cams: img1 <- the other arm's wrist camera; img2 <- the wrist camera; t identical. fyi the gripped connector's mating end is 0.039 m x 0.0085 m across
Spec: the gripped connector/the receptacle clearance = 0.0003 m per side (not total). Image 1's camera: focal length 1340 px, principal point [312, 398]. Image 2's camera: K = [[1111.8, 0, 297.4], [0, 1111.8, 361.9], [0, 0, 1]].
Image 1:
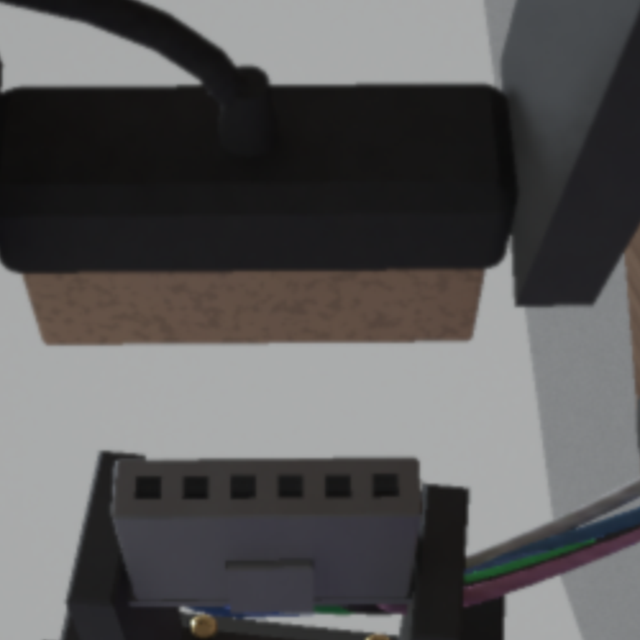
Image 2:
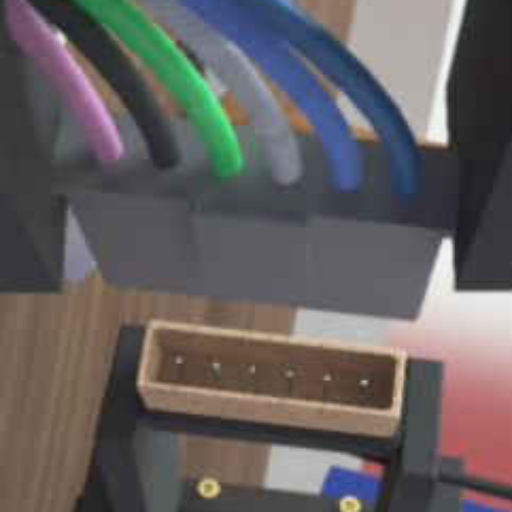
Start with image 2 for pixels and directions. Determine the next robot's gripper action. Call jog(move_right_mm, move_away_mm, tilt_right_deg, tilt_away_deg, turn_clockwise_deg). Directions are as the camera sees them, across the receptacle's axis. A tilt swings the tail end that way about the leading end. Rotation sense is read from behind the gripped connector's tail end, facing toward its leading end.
jog(-0.3, 0.0, 0, 0, 0)
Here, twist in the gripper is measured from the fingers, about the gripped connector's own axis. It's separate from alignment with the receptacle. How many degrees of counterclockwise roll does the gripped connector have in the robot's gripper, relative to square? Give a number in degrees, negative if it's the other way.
-7
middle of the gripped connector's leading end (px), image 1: [267, 486]
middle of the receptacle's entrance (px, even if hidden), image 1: [258, 297]
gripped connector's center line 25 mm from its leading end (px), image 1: [271, 566]
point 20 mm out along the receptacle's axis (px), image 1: [264, 399]
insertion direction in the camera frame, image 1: [0.00, -0.51, -0.86]
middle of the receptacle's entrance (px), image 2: [271, 368]
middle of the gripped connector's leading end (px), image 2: [264, 272]
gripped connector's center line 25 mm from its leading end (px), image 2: [257, 182]
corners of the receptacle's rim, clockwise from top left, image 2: [152, 327], [397, 356], [392, 411], [143, 381]
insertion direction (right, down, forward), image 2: [0.00, 0.29, 0.96]
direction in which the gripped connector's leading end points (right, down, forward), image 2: [0.00, 0.29, 0.96]
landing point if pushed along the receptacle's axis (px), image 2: [272, 368]
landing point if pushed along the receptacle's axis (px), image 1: [255, 297]
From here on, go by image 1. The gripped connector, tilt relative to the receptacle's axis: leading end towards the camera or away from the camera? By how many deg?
0°
